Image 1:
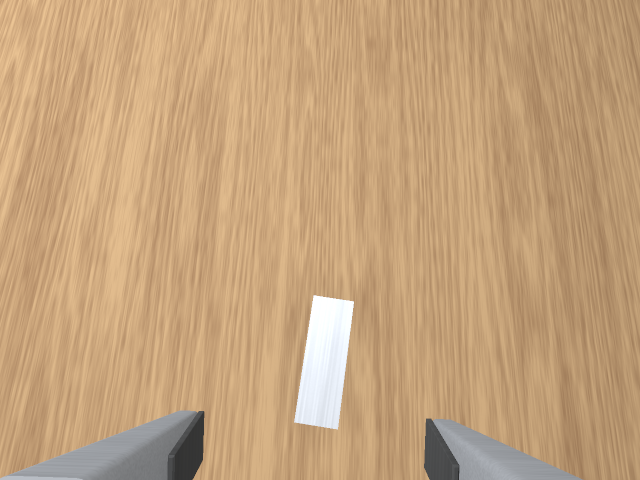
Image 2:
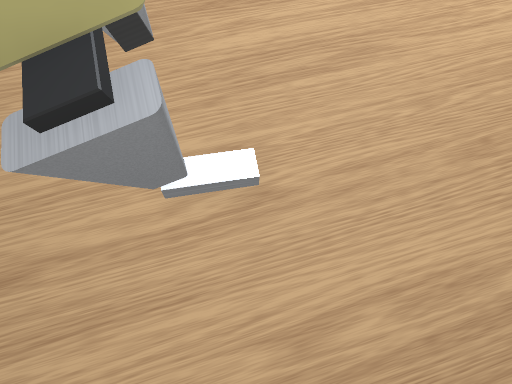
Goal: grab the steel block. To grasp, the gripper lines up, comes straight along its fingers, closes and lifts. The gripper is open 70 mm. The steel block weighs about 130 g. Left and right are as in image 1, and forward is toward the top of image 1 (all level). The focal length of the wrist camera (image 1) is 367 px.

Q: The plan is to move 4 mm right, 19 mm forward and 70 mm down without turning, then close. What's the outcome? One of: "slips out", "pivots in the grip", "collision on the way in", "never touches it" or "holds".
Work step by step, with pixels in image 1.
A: Open fingertips: (254, 357) and (390, 362)
Their height above the table: 8 mm
Way in: clear.
The fingers overlap it by 6 mm from their tips.
Width at the pads: 22 mm
Once gripped, the pads press on it head-on.
Weight: about 130 g
Center of mass: (325, 358)
The pads can hold that.
Answer: holds

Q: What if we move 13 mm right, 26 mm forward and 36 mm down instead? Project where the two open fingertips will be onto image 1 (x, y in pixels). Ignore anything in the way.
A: (265, 346) and (427, 352)

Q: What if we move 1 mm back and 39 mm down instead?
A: (232, 411) and (398, 417)
